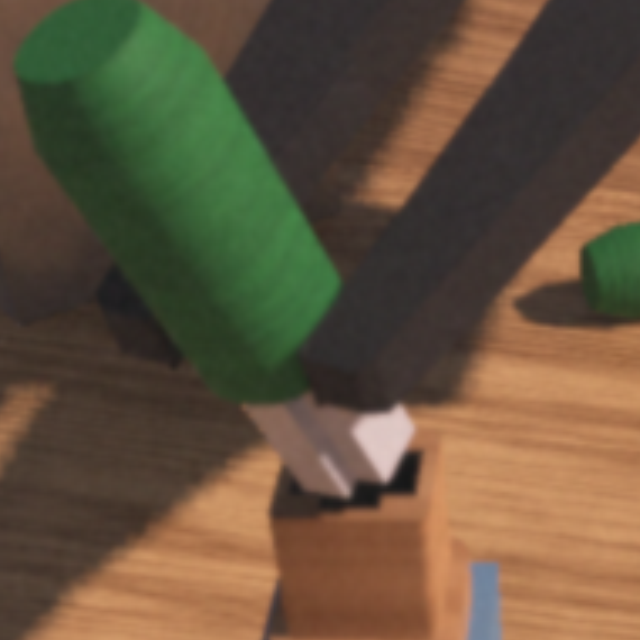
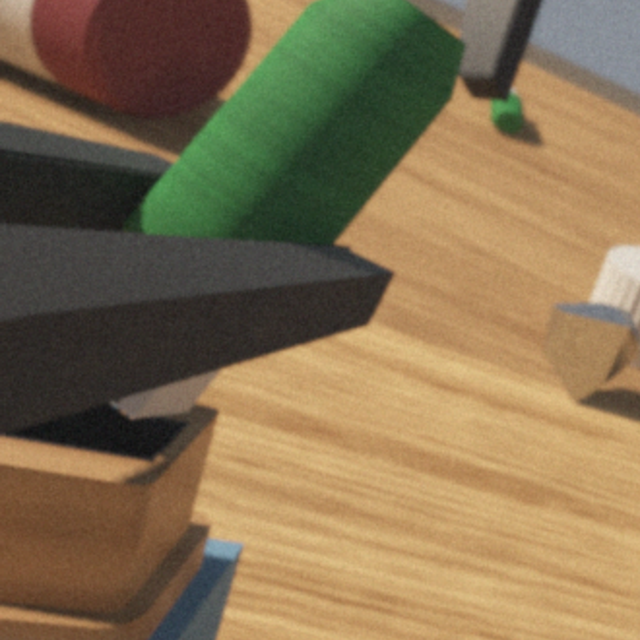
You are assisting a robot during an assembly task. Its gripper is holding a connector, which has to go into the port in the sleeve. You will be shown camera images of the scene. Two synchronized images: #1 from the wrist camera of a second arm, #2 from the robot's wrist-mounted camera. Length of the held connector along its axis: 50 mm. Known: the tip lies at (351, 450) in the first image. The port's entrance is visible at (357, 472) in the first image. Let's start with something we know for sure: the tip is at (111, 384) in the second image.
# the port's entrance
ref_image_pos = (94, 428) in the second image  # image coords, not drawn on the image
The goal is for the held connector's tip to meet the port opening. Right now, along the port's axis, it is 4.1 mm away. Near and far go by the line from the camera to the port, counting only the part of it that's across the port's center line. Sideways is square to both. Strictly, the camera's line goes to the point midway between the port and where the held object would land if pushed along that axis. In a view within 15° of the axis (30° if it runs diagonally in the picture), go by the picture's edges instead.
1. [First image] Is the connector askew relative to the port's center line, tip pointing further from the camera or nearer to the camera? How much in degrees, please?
further, 10.0 degrees
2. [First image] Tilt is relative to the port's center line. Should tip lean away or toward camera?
toward
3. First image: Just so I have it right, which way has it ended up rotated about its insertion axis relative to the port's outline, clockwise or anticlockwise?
Clockwise
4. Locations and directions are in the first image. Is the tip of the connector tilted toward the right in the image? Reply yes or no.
yes
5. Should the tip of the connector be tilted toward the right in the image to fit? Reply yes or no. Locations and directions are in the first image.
no
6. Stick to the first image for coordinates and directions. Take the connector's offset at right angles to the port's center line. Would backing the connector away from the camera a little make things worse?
No
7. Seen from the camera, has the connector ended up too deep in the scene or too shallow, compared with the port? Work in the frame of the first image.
Too shallow
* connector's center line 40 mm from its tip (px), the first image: (143, 136)
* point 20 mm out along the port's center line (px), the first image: (336, 299)
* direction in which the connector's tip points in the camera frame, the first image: [0.29, 0.56, 0.78]
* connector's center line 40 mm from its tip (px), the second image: (363, 80)
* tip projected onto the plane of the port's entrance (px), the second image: (103, 418)
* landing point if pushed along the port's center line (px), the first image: (356, 483)
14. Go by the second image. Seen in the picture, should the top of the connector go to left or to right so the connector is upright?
left
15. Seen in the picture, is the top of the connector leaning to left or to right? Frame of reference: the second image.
right
